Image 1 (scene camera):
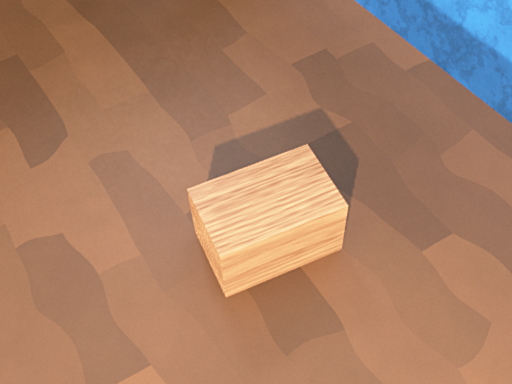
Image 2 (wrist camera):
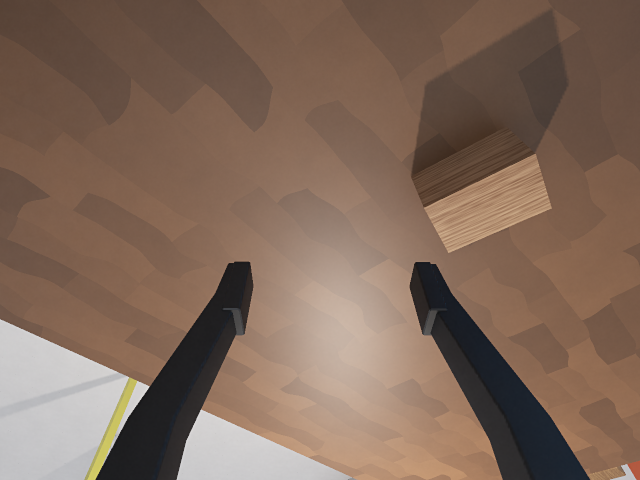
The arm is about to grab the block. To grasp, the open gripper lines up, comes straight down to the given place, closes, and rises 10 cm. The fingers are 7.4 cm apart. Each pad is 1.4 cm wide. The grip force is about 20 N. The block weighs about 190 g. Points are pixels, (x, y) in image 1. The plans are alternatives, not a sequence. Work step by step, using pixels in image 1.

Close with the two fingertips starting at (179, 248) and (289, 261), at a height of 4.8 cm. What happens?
Way in: clear.
The fingers overlap it by 0.9 cm from their tips.
They meet a corner or a slope.
That's too steep for friction to hold.
Answer: It slips out as the fingers close.

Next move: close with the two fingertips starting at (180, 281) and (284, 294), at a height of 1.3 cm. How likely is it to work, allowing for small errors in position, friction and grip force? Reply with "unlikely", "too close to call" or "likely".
Way in: clear.
The fingers overlap it by 4.3 cm from their tips.
They meet a corner or a slope.
That's too steep for friction to hold.
Answer: unlikely

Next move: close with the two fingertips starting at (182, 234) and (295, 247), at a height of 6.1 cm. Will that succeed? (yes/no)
Way in: clear.
Between the pads: nothing. They close 0.5 cm short of it.
Answer: no
